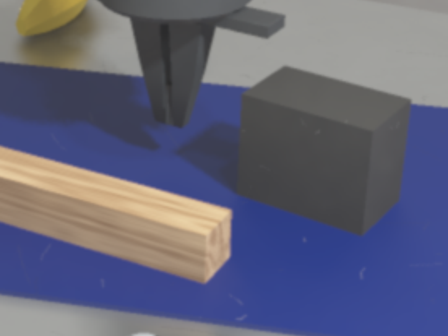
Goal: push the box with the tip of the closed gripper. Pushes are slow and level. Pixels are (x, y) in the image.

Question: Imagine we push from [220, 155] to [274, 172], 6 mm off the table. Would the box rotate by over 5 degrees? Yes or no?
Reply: No
